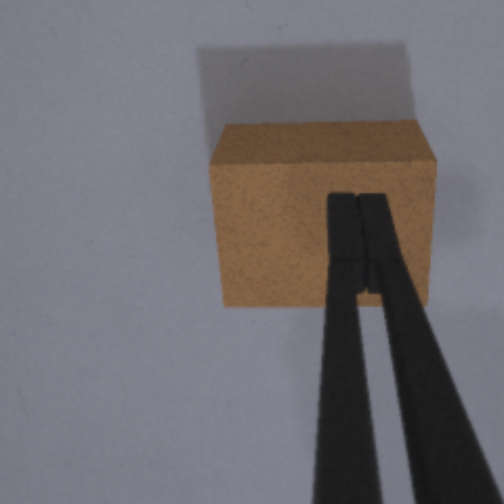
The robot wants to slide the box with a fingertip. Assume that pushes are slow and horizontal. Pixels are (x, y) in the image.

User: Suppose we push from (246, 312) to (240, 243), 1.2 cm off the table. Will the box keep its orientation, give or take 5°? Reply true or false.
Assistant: false
